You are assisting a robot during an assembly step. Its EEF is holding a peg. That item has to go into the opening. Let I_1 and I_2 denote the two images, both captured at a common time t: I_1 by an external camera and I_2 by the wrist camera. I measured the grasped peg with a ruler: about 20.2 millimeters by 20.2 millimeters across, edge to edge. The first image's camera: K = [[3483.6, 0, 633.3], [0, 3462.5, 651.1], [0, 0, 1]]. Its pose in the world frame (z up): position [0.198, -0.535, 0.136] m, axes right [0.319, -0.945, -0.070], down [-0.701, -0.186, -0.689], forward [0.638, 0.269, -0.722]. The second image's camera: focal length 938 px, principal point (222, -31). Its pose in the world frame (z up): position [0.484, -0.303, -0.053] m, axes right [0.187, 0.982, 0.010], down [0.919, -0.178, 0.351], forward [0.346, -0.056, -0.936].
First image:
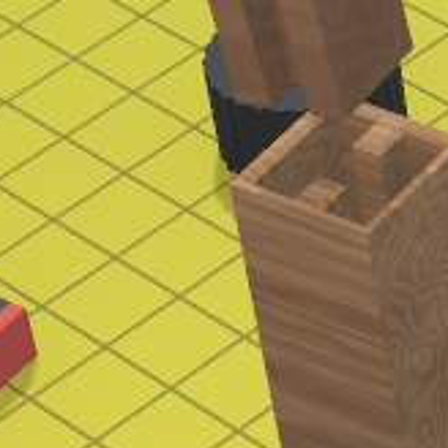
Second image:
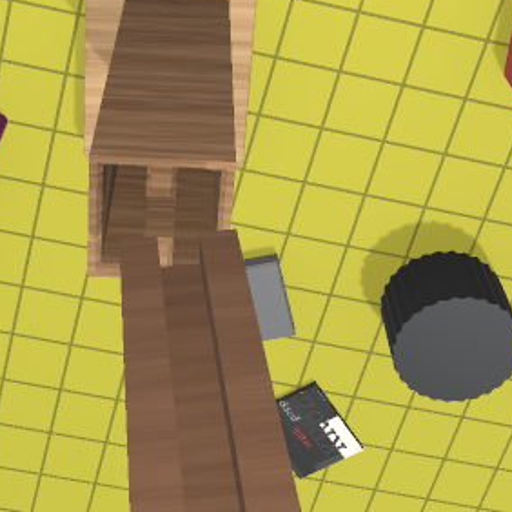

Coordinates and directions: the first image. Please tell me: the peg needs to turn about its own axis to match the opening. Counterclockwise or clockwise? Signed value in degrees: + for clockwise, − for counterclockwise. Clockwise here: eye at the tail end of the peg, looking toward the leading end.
5
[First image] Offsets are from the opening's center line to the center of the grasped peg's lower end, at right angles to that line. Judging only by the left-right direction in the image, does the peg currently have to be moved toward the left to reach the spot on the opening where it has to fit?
No
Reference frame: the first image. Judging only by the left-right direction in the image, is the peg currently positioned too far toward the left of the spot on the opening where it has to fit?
Yes
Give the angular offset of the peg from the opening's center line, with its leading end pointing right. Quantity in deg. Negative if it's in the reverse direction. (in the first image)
5
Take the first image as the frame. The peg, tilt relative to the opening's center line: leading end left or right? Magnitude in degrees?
Right, 5 degrees
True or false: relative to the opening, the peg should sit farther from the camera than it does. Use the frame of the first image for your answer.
False
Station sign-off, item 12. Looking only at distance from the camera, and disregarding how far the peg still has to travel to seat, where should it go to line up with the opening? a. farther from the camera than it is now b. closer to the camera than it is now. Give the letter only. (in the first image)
b
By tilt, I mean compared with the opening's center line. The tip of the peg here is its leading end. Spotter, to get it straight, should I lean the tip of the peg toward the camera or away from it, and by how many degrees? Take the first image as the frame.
Away from the camera, 4°
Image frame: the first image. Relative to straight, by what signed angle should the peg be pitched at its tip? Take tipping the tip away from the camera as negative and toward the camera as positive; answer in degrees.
-4°
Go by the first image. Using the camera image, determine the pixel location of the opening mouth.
(348, 161)
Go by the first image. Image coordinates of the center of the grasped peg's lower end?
(327, 80)
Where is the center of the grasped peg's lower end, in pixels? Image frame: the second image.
(179, 278)
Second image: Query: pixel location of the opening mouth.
(159, 220)
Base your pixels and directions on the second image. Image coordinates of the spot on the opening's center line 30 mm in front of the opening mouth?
(149, 335)
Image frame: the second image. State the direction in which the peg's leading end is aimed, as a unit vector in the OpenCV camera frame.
[-0.13, -0.35, 0.93]
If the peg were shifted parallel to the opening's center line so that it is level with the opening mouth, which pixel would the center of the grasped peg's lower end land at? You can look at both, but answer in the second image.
(181, 235)
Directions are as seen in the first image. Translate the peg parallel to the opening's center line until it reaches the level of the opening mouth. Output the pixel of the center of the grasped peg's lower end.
(338, 142)
